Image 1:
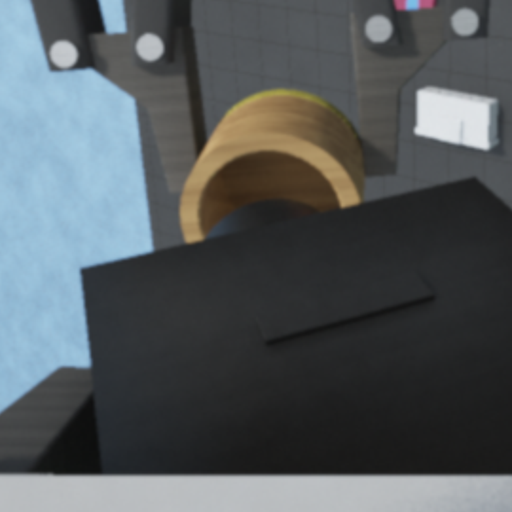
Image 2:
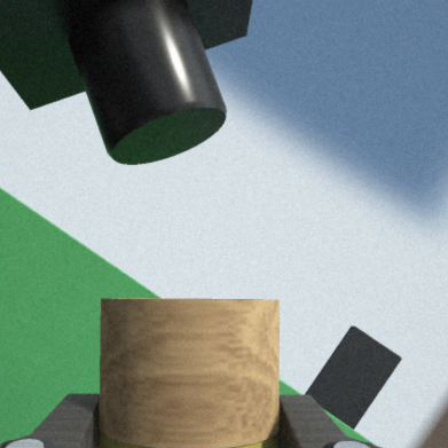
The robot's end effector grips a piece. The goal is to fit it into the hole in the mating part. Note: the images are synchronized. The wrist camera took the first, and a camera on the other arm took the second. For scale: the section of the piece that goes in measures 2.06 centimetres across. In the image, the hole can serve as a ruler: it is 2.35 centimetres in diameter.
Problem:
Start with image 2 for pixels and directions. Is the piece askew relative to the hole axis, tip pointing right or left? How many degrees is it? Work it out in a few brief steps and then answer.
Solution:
Tip at (169, 138)
20 mm back along its center line: (129, 28)
If it were straight, that would be at (170, 17)
The difference has a component of 41.5 px left
At about 6.07 px/mm, that's 41.5 / 6.07 = 6.8 mm
Its rear end leans asin(6.8 / 20) = 20° that way, so its tip points right
So: 20° right
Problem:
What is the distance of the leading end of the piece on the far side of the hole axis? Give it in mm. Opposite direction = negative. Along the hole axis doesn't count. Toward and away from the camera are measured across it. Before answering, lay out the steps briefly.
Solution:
Image 2: tip at (169, 138), hole at (190, 299)
Image 1: tip at (268, 264), hole at (271, 218)
Let g be the gap along the axis, d the offset away from image 2's camera, and s the offset to the right in image 2
s ≈ -3.7 mm
In image 2 it looks 26.1 mm out along the axis: 1.0 g + 0.01 d = 26.1
In image 1 it looks 6.1 mm out along the axis: 0.43 g + 0.82 d + 0.37 s = 6.1
Solving: g = 26.1 mm, d = -4.6 mm
So: -4.6
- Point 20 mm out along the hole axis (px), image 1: (253, 275)
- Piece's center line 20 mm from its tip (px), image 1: (307, 341)
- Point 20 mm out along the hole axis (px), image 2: (190, 181)
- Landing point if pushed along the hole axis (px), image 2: (167, 299)
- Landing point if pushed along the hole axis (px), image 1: (289, 191)
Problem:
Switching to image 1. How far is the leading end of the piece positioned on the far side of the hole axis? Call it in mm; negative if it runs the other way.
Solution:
-5.6
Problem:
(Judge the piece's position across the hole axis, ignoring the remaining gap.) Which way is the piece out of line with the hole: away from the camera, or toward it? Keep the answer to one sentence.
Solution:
It is out of line toward the camera.
